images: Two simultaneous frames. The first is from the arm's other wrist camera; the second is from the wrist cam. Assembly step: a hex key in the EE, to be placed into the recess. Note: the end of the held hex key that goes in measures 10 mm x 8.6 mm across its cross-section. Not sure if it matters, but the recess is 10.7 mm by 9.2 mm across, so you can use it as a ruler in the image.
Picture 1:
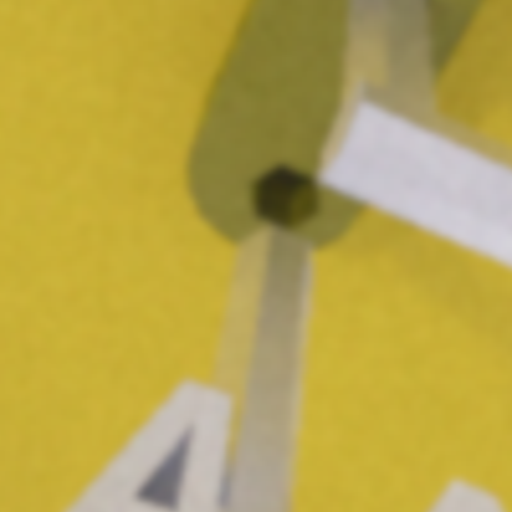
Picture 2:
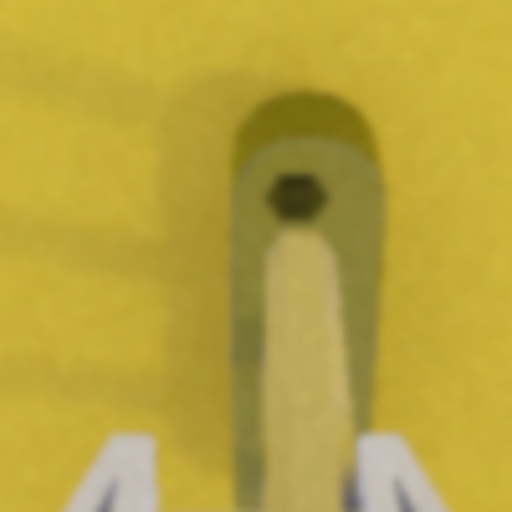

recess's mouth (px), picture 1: [285, 197]
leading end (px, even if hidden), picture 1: [276, 256]
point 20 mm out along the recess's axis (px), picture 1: [273, 280]
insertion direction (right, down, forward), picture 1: [0.02, -0.58, 0.82]
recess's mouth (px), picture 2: [296, 198]
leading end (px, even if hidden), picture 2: [300, 254]
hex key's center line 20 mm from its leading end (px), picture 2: [305, 351]
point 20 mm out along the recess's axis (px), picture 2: [301, 280]
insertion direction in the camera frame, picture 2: [0.00, -0.46, 0.89]
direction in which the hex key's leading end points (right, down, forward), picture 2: [0.00, -0.46, 0.89]
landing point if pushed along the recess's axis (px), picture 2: [296, 197]
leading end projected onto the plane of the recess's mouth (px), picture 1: [284, 199]
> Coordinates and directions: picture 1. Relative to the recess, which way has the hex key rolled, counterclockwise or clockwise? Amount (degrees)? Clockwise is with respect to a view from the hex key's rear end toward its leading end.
0 deg
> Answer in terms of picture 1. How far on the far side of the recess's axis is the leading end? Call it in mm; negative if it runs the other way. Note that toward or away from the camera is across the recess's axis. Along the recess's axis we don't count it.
0
